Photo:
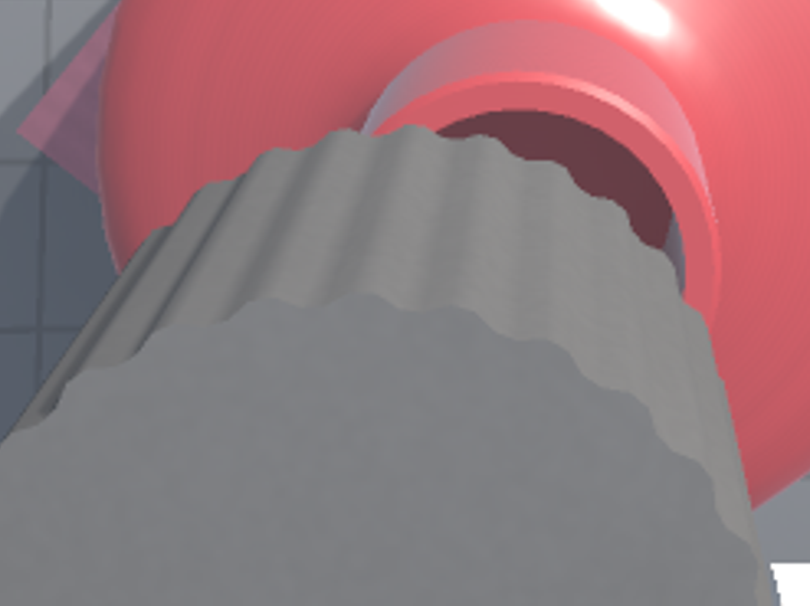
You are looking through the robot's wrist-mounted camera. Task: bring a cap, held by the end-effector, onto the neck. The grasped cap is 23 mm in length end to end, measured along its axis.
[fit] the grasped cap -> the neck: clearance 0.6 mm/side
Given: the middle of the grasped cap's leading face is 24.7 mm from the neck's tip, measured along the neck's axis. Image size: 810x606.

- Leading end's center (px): (400, 448)
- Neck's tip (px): (519, 272)
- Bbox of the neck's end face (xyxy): [324, 81, 713, 460]
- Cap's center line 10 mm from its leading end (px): (380, 547)
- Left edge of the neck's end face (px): (327, 242)
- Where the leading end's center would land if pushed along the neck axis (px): (439, 278)

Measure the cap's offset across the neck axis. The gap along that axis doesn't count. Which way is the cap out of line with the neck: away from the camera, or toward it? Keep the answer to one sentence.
It is out of line away from the camera.

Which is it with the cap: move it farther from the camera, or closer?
Move it closer to the camera, 1.2 mm.

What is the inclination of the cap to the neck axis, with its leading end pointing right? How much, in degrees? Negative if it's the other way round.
-1
